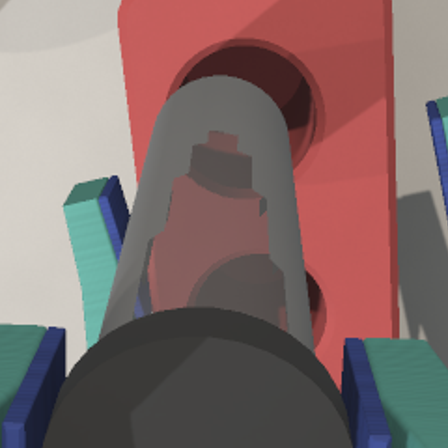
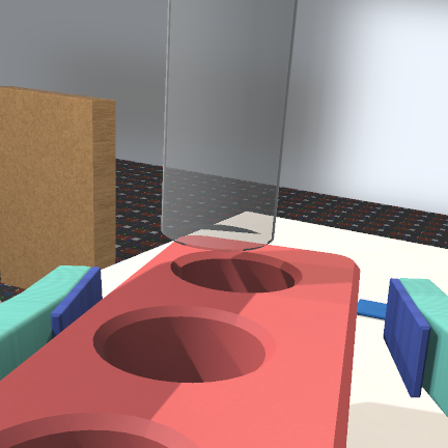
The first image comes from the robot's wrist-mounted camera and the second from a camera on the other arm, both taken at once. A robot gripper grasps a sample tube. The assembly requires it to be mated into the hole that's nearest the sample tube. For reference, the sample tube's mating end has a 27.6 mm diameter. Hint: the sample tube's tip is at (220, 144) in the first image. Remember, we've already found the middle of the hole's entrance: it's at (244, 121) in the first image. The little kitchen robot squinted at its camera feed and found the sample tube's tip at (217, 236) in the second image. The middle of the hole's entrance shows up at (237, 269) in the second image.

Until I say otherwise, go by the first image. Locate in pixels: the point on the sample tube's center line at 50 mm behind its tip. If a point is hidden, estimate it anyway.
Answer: (215, 224)
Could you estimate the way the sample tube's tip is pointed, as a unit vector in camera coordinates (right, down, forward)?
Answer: [-0.01, -0.46, 0.89]
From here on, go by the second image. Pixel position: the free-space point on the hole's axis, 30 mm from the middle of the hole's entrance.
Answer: (246, 148)
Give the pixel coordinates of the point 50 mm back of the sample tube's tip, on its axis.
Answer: (232, 12)
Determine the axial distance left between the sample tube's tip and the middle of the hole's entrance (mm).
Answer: 8 mm
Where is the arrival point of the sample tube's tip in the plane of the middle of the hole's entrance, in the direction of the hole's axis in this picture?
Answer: (215, 269)
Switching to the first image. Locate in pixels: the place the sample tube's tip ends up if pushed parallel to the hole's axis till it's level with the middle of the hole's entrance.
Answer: (221, 133)
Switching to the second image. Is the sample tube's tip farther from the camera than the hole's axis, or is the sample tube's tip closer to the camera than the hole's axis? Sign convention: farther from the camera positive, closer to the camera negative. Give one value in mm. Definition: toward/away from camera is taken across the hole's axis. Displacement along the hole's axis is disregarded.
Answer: -1
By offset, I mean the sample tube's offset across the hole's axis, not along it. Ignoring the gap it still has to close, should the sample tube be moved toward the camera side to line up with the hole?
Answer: No
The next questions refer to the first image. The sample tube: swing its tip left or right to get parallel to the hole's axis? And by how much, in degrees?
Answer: 0°
